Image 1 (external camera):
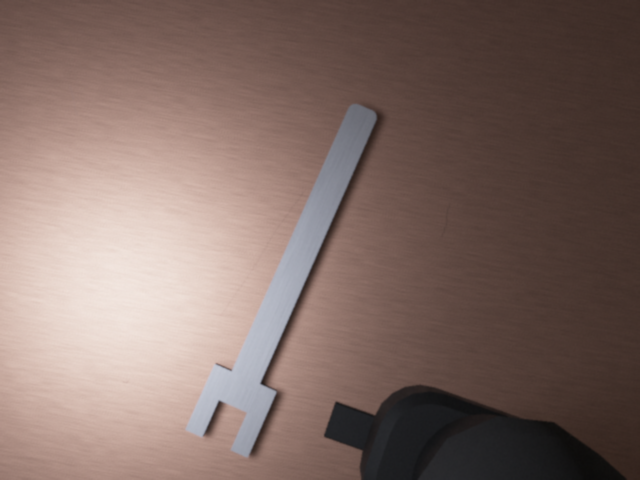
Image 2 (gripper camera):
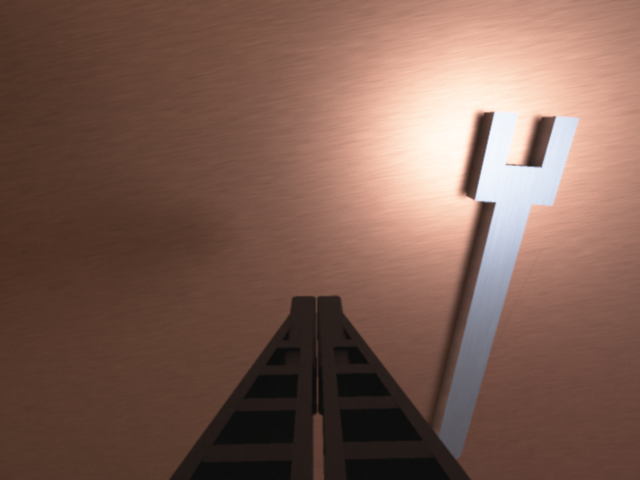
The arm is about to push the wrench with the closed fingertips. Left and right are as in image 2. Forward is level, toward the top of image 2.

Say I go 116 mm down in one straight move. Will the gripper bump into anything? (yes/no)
yes
